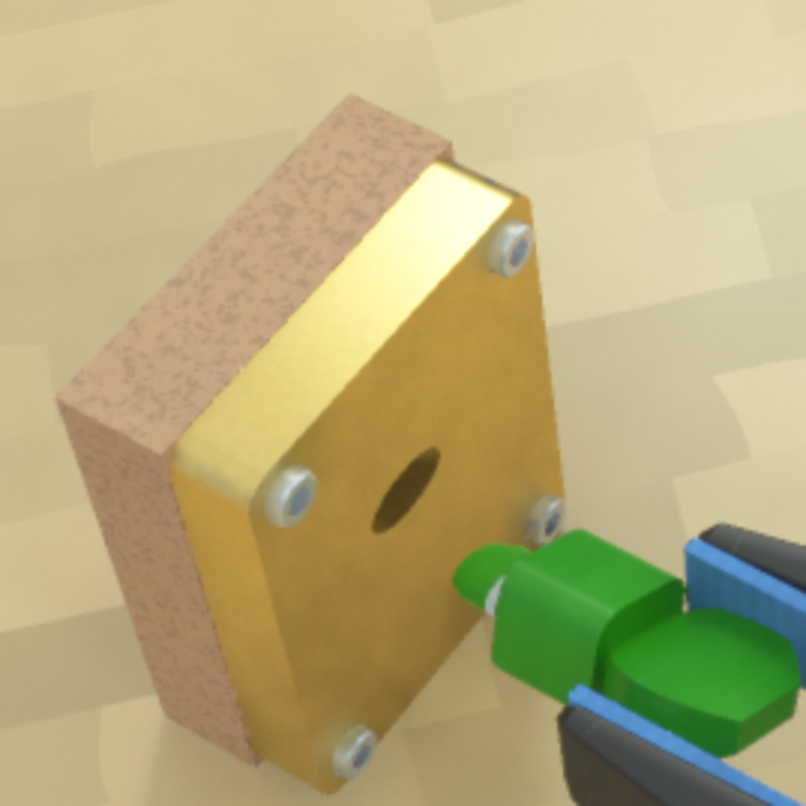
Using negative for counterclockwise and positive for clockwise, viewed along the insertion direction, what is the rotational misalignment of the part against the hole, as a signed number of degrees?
+26°
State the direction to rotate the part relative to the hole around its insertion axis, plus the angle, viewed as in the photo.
counterclockwise, 26°
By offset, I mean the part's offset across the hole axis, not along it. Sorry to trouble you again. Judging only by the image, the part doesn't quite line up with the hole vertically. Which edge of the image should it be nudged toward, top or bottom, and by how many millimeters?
Top, 3.6 mm
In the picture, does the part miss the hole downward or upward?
It misses downward in the picture.
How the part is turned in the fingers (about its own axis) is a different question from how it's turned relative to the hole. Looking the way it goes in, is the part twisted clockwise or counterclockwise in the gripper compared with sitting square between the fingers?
It's twisted clockwise in the gripper.
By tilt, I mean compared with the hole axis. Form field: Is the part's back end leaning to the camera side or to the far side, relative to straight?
The back end leans 8° to the camera side.
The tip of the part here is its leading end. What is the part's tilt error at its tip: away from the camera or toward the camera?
The tip is off by 8° away from the camera.
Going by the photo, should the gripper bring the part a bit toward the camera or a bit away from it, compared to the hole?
A bit away from the camera, 3.5 mm.
